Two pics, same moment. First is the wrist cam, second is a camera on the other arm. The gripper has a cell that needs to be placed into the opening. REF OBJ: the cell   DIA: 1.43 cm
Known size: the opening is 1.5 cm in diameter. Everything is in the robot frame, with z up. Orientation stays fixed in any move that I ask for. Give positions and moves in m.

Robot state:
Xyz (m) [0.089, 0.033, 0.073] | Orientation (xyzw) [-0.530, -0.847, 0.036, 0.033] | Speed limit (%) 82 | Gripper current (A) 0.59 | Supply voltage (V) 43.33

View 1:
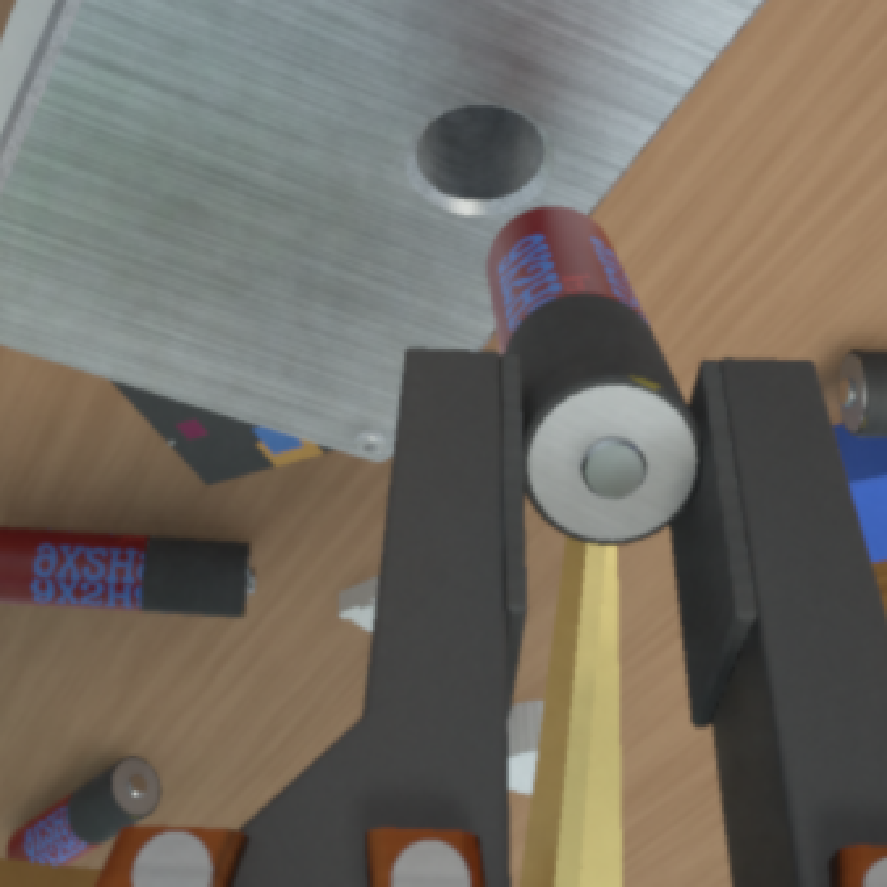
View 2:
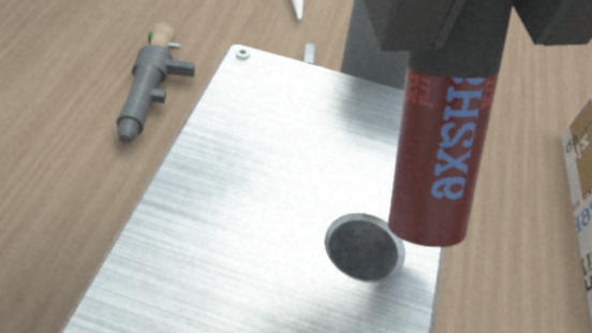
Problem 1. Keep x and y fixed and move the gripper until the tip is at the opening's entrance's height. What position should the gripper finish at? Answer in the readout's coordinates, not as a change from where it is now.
[0.089, 0.033, 0.061]
